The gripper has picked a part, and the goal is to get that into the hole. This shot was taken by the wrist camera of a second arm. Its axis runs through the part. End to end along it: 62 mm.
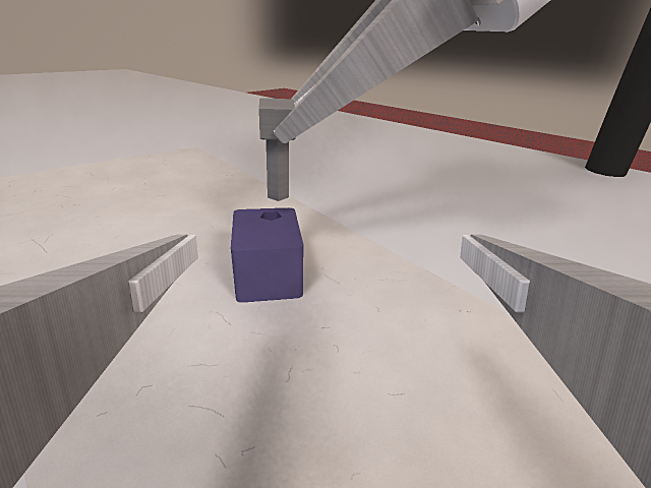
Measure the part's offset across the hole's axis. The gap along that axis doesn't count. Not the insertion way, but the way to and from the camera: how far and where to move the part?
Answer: 5.2 mm closer to the camera
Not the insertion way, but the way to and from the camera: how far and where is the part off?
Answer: 5.2 mm too far from the camera
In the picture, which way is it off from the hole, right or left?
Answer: right
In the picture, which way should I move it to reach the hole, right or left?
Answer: left
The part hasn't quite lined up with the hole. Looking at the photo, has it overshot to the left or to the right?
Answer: It has overshot to the right.
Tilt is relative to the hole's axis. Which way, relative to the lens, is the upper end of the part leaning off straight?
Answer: Toward the lens
